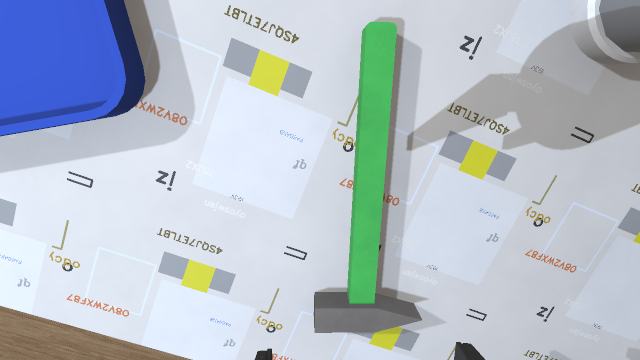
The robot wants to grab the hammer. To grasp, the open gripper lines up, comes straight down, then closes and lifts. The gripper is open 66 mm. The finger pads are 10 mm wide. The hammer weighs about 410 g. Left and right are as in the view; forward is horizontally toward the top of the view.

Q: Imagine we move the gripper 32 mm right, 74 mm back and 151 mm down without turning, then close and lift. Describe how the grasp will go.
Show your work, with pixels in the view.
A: Open fingertips: [329, 292] and [405, 290]
Their height above the table: 22 mm
Way in: clear.
Between the pads: nothing. They close 3 mm short of it.
Answer: The fingers miss it, and close on air.

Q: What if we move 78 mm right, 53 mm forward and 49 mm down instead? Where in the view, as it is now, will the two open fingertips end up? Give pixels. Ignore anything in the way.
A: [444, 178] and [579, 176]
